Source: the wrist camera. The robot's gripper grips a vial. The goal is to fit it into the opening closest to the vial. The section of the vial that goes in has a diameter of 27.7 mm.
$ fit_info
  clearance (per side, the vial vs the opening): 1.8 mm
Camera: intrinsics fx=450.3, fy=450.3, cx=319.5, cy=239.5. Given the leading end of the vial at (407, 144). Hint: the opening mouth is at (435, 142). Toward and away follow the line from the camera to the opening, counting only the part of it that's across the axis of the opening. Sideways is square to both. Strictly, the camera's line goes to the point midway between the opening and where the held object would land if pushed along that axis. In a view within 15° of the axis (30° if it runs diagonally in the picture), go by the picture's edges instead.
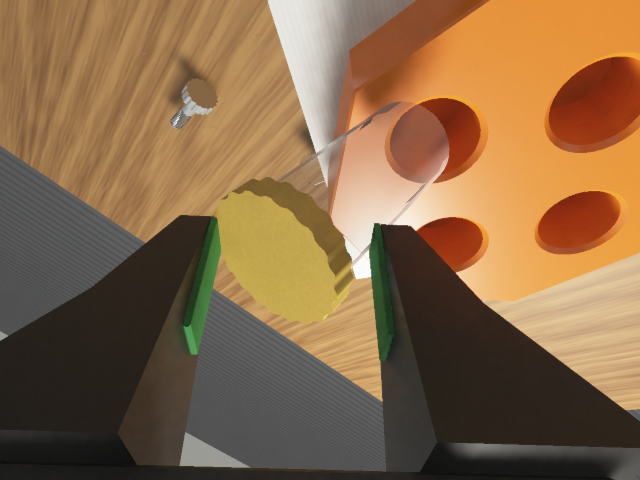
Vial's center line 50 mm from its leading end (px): (316, 223)
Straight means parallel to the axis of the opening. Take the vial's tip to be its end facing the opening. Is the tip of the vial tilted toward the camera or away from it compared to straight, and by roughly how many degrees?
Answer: Away from the camera, 19°
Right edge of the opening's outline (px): (481, 127)
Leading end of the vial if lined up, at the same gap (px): (443, 165)
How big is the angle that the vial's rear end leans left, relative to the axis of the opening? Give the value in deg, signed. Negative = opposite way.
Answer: +30
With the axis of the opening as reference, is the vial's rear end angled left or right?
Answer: Left
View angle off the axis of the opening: 35°
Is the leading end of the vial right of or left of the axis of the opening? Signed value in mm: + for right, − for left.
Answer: -9
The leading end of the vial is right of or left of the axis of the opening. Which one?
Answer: Left
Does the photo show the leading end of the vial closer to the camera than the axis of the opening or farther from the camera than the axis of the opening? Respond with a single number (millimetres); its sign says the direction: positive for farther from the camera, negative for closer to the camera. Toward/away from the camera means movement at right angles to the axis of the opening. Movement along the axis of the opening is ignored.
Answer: -12
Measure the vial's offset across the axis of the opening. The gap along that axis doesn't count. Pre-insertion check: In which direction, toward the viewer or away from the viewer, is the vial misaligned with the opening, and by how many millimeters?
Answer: Toward the viewer, 12 mm
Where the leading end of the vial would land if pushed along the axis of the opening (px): (402, 122)
